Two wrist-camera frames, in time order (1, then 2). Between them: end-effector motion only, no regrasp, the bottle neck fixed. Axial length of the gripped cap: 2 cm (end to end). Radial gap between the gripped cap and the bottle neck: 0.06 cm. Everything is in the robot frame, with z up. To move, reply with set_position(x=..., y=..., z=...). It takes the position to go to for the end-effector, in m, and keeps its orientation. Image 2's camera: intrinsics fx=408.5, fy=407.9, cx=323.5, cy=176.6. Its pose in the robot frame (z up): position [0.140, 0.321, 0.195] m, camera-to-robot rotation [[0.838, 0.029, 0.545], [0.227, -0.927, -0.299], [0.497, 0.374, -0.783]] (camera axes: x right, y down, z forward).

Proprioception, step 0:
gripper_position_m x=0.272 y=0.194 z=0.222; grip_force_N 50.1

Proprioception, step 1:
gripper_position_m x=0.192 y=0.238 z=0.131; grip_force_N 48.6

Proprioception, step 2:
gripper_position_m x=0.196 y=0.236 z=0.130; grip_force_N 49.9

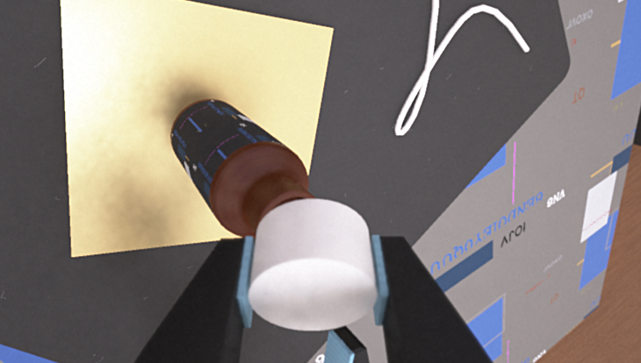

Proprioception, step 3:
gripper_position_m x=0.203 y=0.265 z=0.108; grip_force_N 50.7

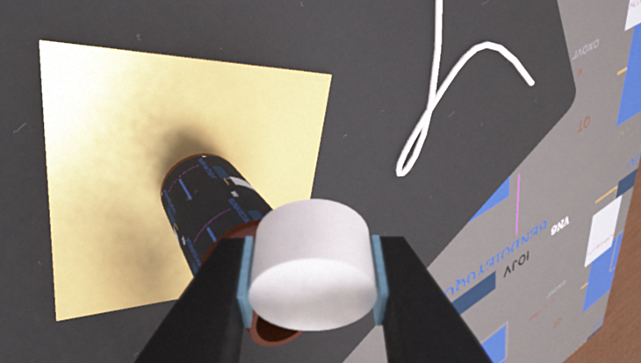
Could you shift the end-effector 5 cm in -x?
set_position(x=0.153, y=0.265, z=0.108)
